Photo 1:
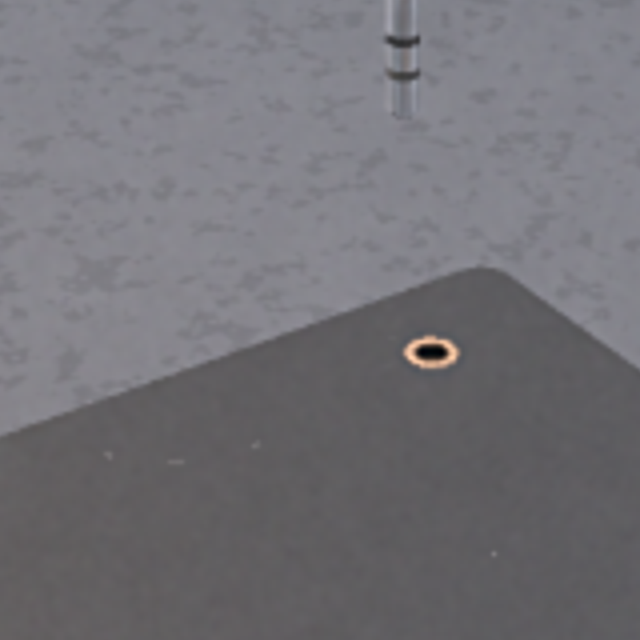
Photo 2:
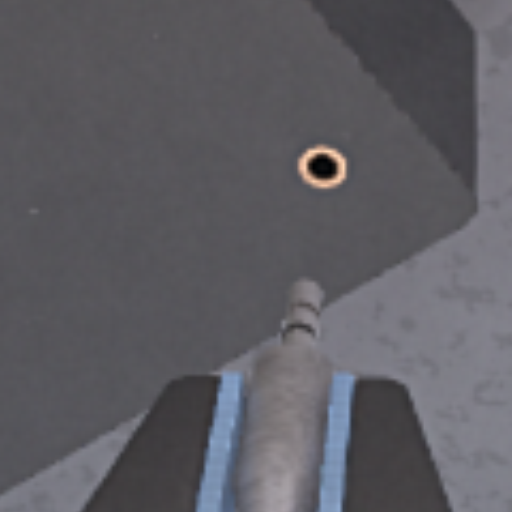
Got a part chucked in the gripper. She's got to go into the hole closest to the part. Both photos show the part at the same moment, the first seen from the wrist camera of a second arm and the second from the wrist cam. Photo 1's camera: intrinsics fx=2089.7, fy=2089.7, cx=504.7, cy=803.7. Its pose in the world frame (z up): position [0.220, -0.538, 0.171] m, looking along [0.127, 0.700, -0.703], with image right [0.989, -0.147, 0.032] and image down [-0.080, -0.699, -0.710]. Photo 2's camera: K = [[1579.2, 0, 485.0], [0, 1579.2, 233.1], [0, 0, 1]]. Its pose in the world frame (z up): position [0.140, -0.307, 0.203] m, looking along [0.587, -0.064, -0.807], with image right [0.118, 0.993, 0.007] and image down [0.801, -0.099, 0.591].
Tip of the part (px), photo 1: (403, 112)
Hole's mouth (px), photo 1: (431, 353)
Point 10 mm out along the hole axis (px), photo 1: (432, 273)
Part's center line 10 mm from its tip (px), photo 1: (403, 17)
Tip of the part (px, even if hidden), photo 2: (305, 289)
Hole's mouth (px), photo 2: (322, 167)
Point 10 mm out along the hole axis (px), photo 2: (316, 214)
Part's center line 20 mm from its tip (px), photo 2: (288, 417)
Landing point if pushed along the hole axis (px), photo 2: (325, 145)
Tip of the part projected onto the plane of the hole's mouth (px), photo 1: (403, 350)
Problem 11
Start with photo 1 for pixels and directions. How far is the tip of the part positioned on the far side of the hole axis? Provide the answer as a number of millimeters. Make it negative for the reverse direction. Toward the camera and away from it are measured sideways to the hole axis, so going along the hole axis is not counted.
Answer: 0.5
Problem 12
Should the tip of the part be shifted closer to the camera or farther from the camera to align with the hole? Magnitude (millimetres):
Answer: 0.5 mm closer
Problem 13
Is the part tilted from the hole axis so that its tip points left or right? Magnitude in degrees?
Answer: 0 deg
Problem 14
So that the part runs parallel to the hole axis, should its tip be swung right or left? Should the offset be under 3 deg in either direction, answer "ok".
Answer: ok
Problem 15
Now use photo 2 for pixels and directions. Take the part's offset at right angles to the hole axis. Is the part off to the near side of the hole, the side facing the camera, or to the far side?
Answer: near
